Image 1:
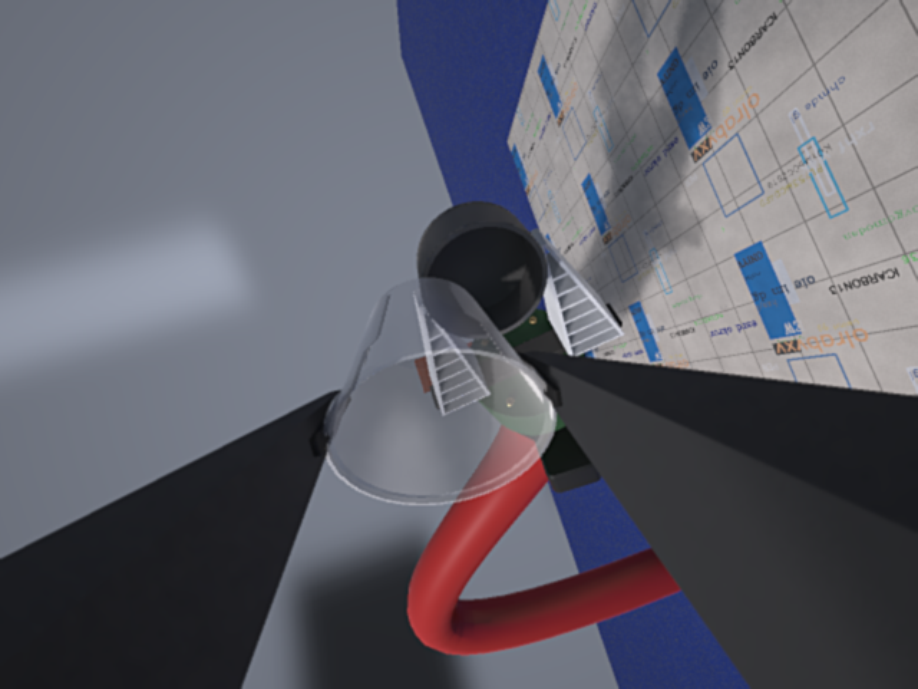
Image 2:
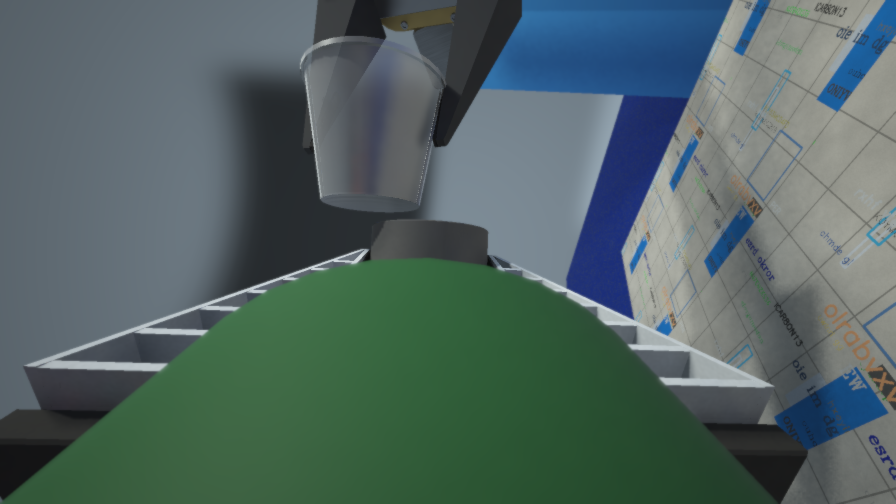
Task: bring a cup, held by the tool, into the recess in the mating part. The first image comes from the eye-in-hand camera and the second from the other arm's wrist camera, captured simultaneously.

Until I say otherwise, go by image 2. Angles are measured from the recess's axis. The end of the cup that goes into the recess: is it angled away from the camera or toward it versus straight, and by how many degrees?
Away from the camera, 2°
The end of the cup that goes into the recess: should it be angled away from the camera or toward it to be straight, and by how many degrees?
Toward the camera, 2°
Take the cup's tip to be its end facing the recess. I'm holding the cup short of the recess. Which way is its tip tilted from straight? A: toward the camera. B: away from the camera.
B
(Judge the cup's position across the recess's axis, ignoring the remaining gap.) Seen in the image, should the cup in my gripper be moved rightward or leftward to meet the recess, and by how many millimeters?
Rightward, 26.1 mm
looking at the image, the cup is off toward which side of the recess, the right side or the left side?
the left side
